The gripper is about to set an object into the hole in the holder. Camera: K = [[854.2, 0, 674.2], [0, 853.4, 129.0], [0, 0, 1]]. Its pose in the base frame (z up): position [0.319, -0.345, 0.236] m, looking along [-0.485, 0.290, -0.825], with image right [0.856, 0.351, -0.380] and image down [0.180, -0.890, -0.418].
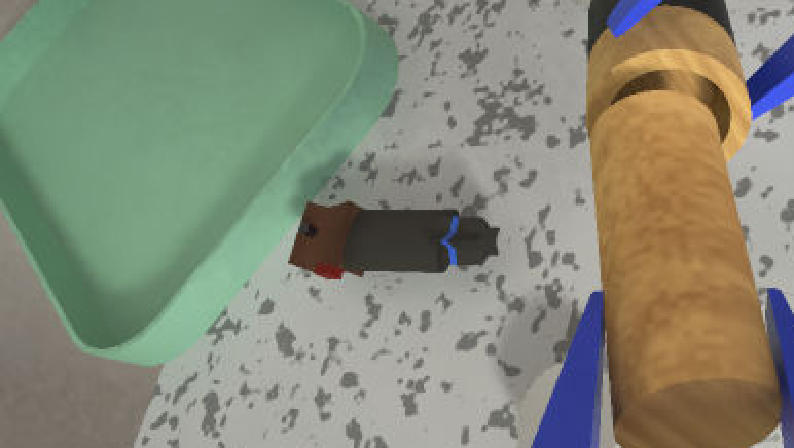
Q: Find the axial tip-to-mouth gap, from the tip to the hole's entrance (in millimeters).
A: 12
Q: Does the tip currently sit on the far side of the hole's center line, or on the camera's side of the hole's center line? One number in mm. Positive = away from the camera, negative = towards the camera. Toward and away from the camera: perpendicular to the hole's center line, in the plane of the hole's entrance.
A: -4
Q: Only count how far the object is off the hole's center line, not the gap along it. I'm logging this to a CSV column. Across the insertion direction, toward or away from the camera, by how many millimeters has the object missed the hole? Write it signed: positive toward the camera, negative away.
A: 4
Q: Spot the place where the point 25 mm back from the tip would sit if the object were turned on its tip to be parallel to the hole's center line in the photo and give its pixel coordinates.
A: [660, 214]
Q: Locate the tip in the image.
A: [654, 138]
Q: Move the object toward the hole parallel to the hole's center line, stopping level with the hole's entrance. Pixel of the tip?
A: [651, 108]
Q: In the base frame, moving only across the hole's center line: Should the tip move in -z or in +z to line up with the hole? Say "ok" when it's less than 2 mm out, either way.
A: -z
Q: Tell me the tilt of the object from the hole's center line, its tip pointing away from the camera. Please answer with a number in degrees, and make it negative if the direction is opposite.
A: -8
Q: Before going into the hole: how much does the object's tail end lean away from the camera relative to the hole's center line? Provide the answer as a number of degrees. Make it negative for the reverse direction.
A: 8
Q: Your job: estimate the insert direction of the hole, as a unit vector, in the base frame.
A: [-0.56, 0.73, -0.39]
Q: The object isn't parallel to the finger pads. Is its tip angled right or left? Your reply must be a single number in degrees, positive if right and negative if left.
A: -6
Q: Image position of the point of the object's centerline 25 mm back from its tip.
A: [668, 225]
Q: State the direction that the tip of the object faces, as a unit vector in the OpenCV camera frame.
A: [-0.13, -0.69, 0.71]
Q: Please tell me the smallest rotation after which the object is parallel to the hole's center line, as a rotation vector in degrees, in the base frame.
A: [-7, -5, 0]
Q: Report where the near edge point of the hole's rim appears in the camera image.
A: [664, 69]
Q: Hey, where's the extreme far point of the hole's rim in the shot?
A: [673, 169]
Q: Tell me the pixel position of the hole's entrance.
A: [669, 121]
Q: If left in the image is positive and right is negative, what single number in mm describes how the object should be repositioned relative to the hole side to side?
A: -4 mm
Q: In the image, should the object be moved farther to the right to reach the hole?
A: Yes
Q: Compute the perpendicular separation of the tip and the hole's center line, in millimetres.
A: 6
